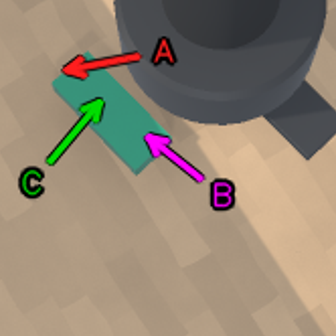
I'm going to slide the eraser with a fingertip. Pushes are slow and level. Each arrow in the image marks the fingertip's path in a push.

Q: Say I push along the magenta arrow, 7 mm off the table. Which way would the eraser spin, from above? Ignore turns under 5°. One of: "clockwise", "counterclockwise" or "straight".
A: straight
